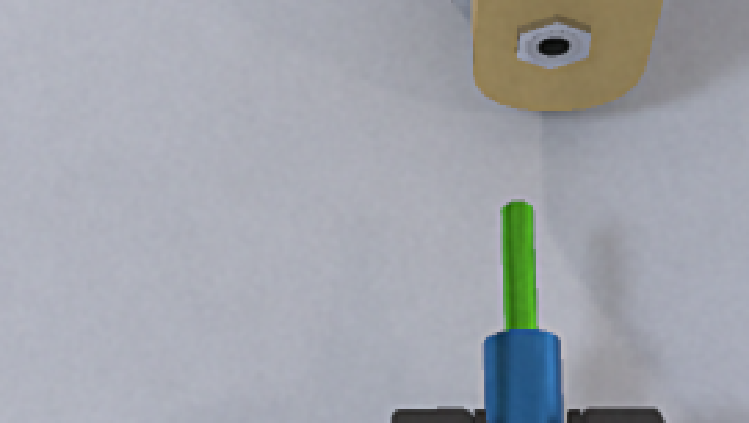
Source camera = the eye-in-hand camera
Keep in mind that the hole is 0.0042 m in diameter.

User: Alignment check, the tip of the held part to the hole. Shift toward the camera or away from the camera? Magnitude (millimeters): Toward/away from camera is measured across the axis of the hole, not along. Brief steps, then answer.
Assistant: Tip at [517, 205], hole at [553, 46]
Gap along the axis ≈ 21.7 mm
Pushed straight in, it lands at [512, 50]
Its miss has a component of 1.2 px away from the camera
Scale that way ≈ 4.49 px/mm
Offset = 1.2 / 4.49 = 0.3 mm
Answer: toward, 0.3 mm

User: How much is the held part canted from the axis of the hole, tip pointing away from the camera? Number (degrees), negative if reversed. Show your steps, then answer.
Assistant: If it were straight, the held part would be seen about 63° from end-on
It's seen about 63° from end-on
Its back end leans 63 - 63 = 0°
Answer: 0

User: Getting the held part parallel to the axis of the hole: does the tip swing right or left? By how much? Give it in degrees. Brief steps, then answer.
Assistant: Tip at [517, 205]
20 mm back along its center line: [522, 359]
If it were straight, that would be at [522, 359]
The difference has a component of 0.1 px left
At about 8.65 px/mm, that's 0.1 / 8.65 = 0.0 mm
Its back end leans asin(0.0 / 20) = 0° that way
Answer: 0°

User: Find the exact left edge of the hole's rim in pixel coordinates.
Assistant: [536, 47]

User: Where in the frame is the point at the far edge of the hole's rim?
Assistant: [553, 55]

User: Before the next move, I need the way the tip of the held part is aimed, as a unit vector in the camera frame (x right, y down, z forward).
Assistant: [0.00, -0.94, 0.33]
